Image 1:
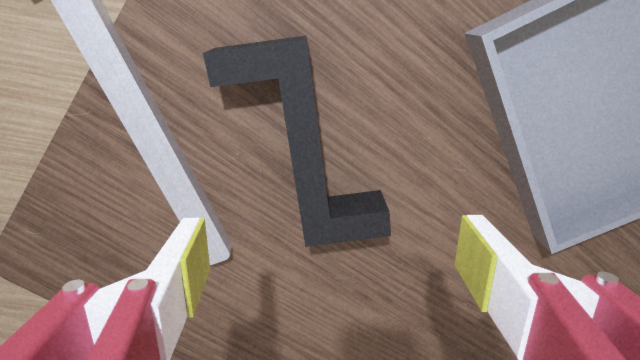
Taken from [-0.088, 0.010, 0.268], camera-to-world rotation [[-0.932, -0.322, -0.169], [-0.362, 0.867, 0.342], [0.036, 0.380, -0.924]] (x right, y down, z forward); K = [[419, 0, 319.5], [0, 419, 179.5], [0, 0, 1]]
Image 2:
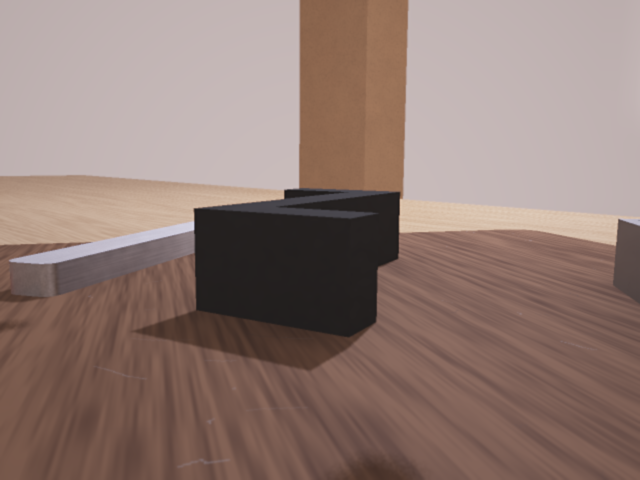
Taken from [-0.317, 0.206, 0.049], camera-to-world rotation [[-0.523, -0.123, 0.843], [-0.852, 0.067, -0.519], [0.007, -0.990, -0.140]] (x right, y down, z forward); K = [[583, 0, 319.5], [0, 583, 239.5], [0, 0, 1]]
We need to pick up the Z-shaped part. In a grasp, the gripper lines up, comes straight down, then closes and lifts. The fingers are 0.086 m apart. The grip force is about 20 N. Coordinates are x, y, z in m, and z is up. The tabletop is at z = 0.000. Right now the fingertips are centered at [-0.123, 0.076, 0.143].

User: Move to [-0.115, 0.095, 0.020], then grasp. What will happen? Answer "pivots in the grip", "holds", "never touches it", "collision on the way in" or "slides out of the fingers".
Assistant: holds

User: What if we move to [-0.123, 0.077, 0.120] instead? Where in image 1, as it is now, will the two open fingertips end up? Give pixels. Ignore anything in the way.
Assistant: [219, 214] and [436, 212]

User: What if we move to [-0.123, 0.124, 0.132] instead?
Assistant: [181, 326] and [393, 322]
